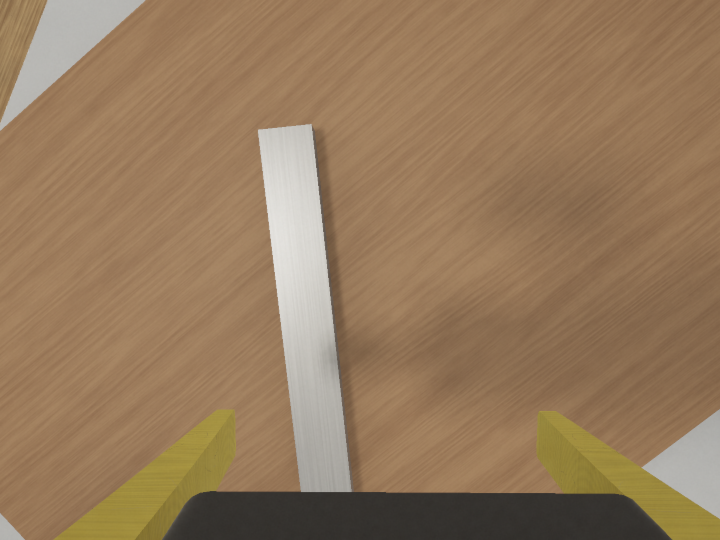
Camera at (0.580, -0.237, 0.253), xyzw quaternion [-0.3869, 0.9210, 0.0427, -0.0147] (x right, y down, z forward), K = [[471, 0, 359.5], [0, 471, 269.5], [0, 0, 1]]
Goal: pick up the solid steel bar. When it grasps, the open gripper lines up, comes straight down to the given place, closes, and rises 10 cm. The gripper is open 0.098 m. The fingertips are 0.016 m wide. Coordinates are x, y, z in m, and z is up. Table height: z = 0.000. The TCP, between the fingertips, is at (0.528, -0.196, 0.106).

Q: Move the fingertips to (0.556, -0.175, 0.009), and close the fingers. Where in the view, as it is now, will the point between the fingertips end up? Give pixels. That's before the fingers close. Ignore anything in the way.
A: (311, 341)

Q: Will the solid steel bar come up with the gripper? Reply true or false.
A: true

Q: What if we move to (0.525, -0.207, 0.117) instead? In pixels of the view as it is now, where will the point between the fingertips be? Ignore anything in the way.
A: (421, 427)

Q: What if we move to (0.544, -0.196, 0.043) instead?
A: (354, 348)

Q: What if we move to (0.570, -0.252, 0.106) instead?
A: (419, 215)

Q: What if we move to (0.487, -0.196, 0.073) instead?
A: (452, 466)
